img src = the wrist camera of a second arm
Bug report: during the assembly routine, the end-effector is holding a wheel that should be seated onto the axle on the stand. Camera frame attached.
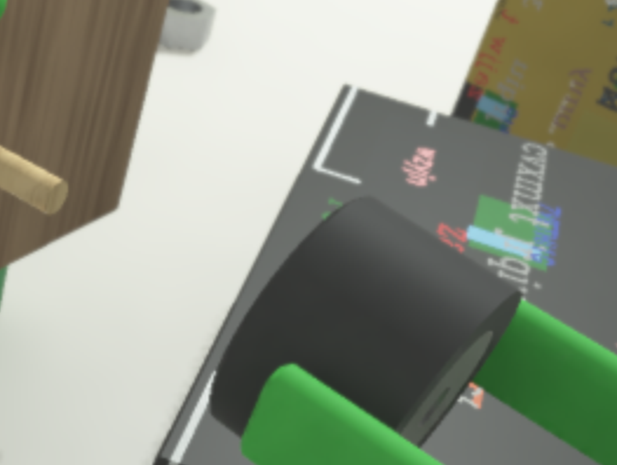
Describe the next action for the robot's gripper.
Swing the wheel's tail end 6 deg up in the image and 4 deg closer to the camera, pivoting on its leading end. Shift the wheel 2 mm down in the image and 2 mm farther from the camera. Then guide it straight on.
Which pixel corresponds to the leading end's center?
(289, 307)
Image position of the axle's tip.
(56, 198)
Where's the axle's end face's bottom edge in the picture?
(47, 214)
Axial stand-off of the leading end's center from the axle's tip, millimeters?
36 mm
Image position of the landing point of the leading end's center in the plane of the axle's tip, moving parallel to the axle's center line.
(58, 182)
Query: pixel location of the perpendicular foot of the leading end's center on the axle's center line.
(284, 324)
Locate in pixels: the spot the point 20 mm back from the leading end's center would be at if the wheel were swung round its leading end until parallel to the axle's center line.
(436, 387)
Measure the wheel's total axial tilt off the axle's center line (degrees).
7 deg
